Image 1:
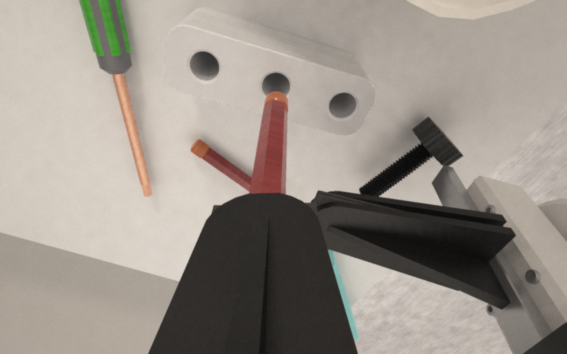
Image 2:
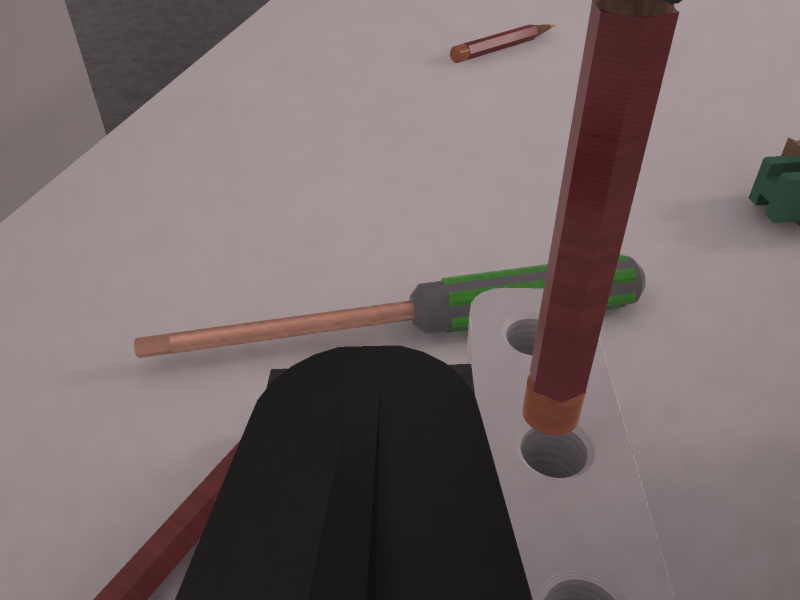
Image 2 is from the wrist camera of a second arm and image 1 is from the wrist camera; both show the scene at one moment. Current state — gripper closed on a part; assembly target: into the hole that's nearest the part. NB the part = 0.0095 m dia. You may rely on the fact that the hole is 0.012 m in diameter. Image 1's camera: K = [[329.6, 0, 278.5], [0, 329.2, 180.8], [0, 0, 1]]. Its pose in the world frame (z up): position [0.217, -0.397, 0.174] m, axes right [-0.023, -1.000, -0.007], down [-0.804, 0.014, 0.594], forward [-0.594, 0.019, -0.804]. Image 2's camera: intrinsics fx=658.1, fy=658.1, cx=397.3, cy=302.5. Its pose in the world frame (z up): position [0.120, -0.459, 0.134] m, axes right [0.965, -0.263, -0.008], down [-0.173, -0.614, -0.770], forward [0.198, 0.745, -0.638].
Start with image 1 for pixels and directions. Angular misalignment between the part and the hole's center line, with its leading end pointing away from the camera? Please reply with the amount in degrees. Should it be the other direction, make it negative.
1
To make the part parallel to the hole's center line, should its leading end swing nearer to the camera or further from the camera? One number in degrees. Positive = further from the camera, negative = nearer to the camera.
-1
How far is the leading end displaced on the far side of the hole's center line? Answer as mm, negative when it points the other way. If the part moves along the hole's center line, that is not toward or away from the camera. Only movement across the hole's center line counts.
2
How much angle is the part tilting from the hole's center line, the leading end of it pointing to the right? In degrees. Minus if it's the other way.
1
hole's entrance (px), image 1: x=275, y=87
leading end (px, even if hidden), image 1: x=276, y=101
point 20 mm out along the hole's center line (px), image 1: x=275, y=107
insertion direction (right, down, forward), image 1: [0.01, -0.59, 0.80]
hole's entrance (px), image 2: x=554, y=446
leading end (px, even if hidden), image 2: x=549, y=417
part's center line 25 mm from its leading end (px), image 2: x=573, y=302
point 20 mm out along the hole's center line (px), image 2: x=572, y=368
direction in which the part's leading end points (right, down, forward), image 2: [0.00, 0.79, 0.62]
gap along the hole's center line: 9 mm
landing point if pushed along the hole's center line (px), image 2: x=542, y=450
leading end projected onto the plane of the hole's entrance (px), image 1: x=276, y=93
